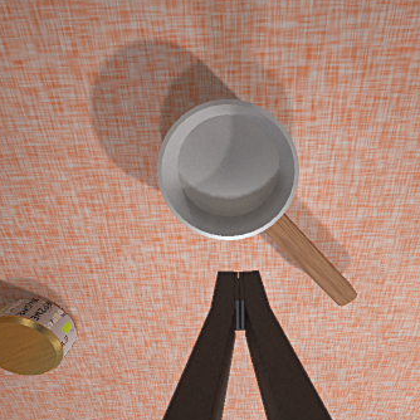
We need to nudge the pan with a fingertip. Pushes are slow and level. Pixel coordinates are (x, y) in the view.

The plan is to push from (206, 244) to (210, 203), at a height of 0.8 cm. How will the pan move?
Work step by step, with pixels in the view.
In the view, it goes mostly up.
The center of mass is at (238, 182).
The push's line passes left of the center of mass.
Pushing up, left of the center of mass, turns it clockwise.
Answer: It slides, and turns clockwise by about 10° (seen from above).
